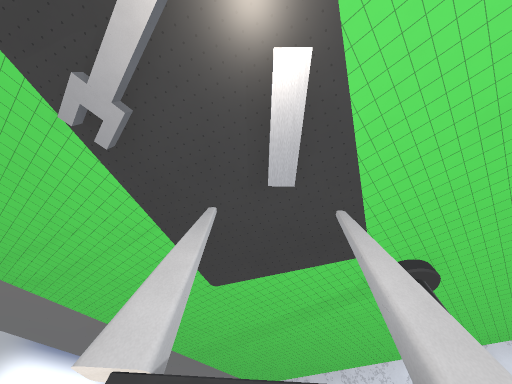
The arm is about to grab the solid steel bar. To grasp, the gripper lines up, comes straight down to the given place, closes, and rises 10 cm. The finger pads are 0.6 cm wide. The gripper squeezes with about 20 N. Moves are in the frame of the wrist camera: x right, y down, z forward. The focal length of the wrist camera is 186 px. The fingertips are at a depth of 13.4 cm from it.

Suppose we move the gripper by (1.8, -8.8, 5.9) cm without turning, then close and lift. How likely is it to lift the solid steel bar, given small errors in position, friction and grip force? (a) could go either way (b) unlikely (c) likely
c

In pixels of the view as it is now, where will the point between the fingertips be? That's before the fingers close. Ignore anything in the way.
(286, 121)
